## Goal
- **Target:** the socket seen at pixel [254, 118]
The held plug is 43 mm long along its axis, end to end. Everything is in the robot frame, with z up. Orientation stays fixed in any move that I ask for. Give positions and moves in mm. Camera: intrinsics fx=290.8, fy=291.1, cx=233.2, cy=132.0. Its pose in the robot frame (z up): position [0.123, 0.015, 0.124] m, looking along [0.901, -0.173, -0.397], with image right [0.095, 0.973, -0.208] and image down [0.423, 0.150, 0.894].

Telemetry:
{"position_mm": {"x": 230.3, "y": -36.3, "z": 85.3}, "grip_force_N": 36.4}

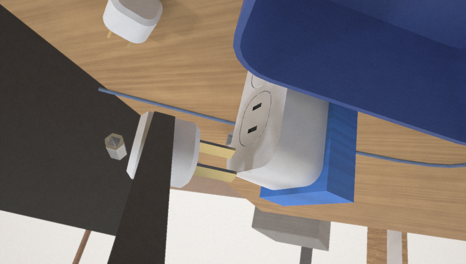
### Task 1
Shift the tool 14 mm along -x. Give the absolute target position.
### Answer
{"x": 216.3, "y": -36.3, "z": 85.3}
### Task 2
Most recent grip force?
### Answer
36.4 N
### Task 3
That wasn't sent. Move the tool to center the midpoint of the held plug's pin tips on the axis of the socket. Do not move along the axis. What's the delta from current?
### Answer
{"x": 0.2, "y": -0.2, "z": -26.3}
